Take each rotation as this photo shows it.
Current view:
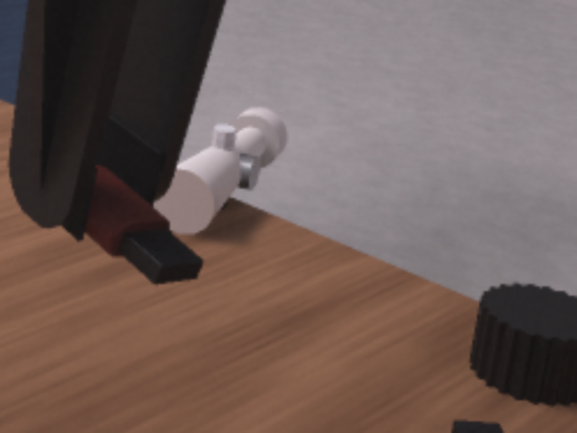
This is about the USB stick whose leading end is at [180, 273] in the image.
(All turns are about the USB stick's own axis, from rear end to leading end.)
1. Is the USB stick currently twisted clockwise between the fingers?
Yes
